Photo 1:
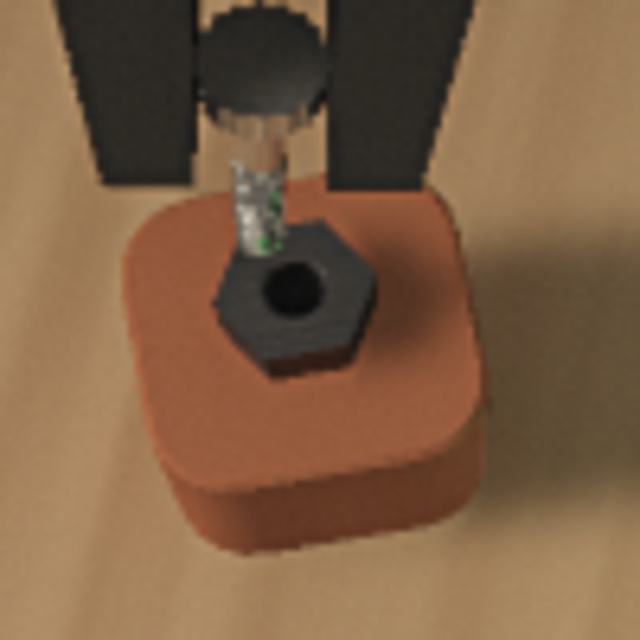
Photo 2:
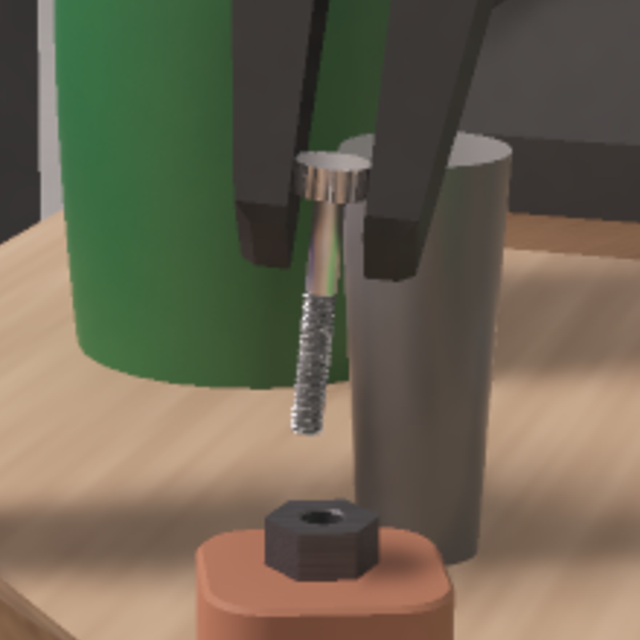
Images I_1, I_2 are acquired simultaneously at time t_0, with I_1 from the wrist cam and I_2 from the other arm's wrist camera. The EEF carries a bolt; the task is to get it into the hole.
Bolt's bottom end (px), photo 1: (259, 234)
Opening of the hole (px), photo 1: (294, 288)
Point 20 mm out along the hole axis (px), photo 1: (270, 169)
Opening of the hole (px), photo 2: (322, 516)
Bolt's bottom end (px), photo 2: (306, 431)
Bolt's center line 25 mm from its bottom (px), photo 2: (332, 169)
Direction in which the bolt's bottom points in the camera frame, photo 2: [-0.08, 0.96, 0.26]
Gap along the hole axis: 8.0 mm
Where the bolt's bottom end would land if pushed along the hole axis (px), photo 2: (305, 513)
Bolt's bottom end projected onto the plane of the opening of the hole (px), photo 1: (269, 279)

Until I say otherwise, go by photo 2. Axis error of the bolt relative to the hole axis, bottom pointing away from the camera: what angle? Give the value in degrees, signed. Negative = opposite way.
1

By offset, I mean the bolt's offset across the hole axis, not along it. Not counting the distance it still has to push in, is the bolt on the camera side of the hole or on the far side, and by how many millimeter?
On the far side, 0.8 mm.

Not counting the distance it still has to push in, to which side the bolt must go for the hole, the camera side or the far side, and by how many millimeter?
To the camera side, 0.8 mm.

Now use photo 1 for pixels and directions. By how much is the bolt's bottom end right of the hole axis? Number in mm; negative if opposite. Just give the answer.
-1.4
